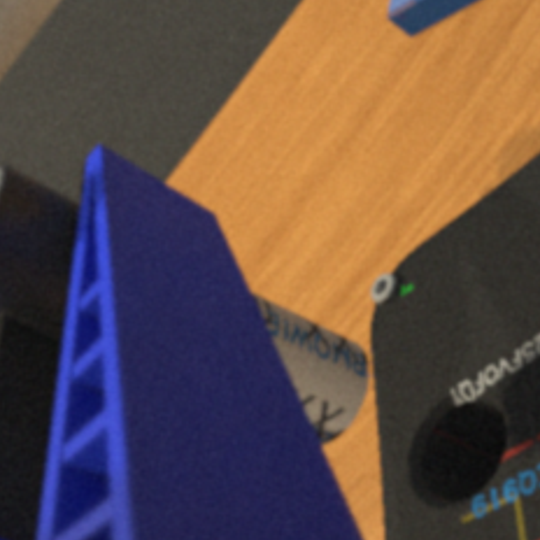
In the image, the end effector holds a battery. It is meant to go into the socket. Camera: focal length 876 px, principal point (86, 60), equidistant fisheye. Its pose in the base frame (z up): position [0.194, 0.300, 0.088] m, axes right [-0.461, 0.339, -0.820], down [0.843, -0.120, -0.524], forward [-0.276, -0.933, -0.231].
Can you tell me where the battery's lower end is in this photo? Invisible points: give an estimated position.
(331, 394)
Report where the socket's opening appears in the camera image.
(457, 447)
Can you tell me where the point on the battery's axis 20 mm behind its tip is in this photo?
(203, 336)
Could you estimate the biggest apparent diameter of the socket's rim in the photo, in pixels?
111
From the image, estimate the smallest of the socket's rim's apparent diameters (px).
77
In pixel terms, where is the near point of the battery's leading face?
(362, 410)
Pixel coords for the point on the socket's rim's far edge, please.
(423, 431)
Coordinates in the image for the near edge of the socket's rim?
(493, 464)
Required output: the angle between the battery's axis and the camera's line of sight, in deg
54
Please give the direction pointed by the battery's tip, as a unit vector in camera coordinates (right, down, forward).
[0.85, 0.49, 0.20]
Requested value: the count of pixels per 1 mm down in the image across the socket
7.5
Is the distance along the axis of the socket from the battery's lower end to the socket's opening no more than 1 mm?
No
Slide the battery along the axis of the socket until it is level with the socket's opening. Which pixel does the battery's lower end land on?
(432, 442)
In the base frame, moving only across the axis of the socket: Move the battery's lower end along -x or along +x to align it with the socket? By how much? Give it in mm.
0.5 mm -x
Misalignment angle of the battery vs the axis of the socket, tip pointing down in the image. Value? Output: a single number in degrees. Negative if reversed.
-2
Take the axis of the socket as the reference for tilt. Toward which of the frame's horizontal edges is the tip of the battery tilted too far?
Toward the top edge
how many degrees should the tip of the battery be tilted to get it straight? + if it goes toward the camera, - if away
-2°
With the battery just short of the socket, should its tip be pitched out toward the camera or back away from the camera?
Back away from the camera
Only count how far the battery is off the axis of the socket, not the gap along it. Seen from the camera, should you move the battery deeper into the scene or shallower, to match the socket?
Shallower
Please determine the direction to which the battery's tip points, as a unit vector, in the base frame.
[-0.03, 0.05, -1.00]
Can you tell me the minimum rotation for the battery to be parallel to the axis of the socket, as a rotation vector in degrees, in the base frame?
[-3, -2, 0]
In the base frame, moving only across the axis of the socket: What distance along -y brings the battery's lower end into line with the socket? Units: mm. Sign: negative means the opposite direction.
-4.8
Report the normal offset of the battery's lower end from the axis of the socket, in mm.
4.9
